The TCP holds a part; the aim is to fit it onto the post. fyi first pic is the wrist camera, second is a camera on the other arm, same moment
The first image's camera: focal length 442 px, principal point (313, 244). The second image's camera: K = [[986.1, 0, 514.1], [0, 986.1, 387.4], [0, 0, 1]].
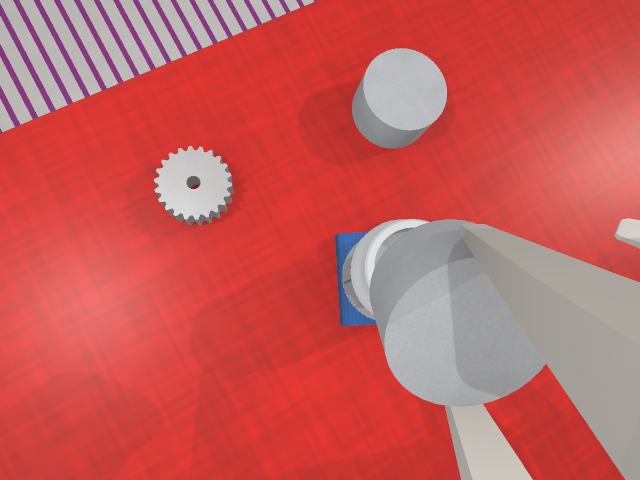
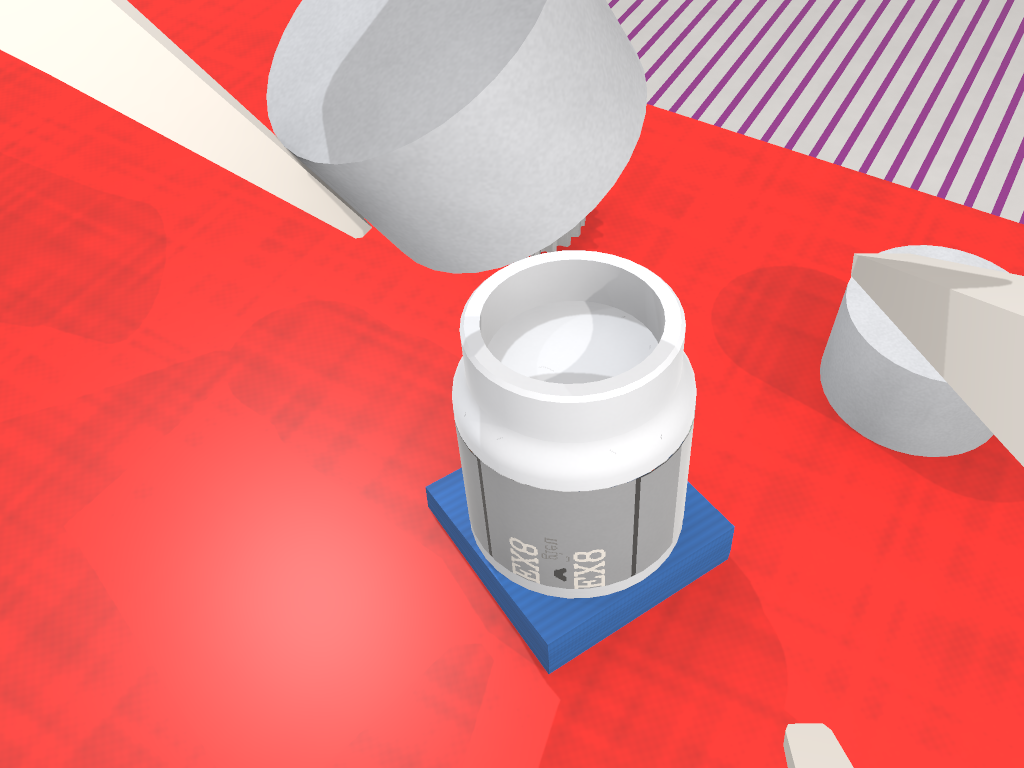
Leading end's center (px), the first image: (441, 287)
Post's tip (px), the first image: (415, 268)
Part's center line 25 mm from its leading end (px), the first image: (466, 327)
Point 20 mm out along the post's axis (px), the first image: (428, 263)
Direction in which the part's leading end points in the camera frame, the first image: [-0.03, -0.38, 0.92]
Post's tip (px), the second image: (571, 317)
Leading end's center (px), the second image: (506, 142)
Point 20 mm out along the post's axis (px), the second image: (570, 236)
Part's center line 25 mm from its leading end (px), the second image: (421, 39)
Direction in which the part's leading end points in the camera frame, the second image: [0.49, 0.41, 0.77]
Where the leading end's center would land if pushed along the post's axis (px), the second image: (520, 329)
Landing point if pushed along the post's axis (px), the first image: (409, 291)

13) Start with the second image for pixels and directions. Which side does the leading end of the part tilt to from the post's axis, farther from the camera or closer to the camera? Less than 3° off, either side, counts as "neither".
Farther

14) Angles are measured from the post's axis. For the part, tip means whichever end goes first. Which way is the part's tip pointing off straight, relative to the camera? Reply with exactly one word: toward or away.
away

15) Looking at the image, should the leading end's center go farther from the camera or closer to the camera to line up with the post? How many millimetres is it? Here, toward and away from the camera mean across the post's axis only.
Farther, 2.8 mm

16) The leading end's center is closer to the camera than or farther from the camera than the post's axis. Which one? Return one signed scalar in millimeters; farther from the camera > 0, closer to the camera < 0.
-2.8
